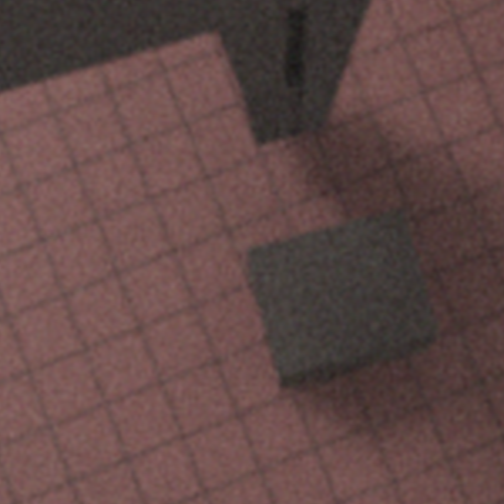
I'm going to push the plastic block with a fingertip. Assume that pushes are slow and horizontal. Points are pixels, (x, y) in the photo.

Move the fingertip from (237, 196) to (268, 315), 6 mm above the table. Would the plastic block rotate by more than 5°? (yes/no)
yes
